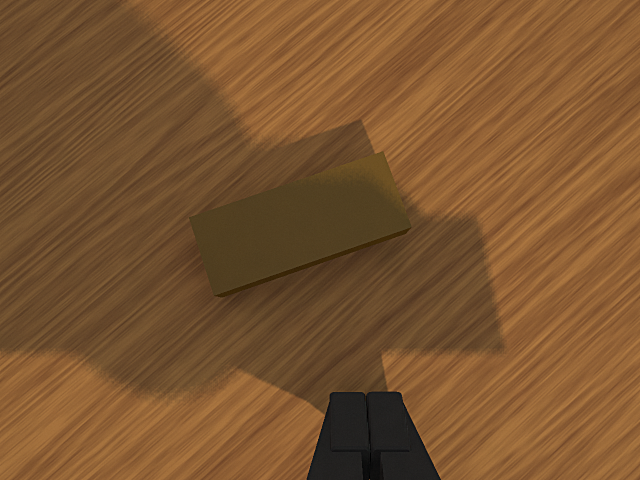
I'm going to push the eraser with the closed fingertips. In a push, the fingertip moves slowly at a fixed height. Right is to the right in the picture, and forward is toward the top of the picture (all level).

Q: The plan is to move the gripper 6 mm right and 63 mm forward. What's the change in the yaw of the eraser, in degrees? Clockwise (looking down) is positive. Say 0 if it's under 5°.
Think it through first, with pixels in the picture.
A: The push goes from [364, 411] to [384, 170].
In the picture, it goes mostly up.
The center of mass is at [300, 225].
The push's line passes right of the center of mass.
Pushing up, right of the center of mass, turns it counterclockwise.
Answer: -39
